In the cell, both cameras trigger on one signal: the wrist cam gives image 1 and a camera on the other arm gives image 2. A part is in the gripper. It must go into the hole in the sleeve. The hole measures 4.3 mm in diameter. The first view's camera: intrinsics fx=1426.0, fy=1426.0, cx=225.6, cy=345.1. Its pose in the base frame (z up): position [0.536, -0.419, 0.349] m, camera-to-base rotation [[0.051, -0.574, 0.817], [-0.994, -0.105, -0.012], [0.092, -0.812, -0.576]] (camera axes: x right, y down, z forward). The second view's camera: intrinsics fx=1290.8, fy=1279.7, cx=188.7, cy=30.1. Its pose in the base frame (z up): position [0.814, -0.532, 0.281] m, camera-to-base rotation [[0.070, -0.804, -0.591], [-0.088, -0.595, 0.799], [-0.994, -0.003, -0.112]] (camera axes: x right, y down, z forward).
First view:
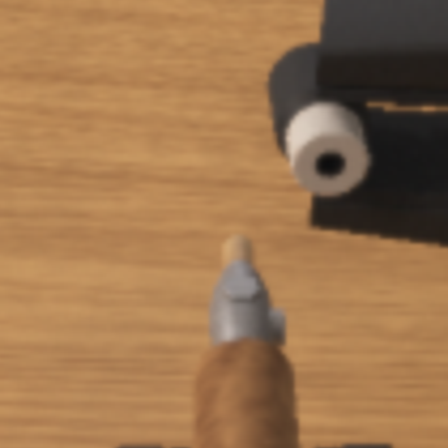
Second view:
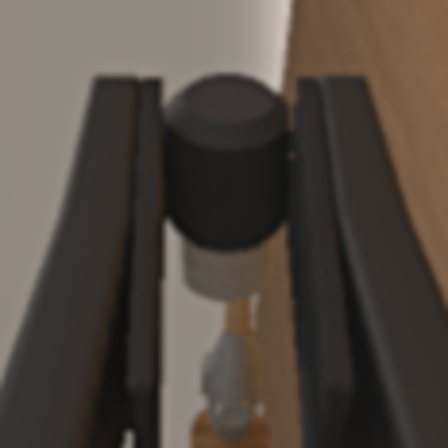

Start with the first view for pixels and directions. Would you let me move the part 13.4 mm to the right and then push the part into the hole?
Yes. It's already straight, so go ahead.
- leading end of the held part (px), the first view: (238, 244)
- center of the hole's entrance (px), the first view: (330, 164)
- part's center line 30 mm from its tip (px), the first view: (244, 396)
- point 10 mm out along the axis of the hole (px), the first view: (339, 206)
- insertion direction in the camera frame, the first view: [-0.06, -0.63, 0.78]
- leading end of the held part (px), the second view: (239, 292)
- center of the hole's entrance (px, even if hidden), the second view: (225, 273)
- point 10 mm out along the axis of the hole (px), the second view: (224, 338)
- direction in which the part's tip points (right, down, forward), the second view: [0.03, -0.84, -0.54]
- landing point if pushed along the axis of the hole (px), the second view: (241, 201)
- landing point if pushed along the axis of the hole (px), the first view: (231, 182)
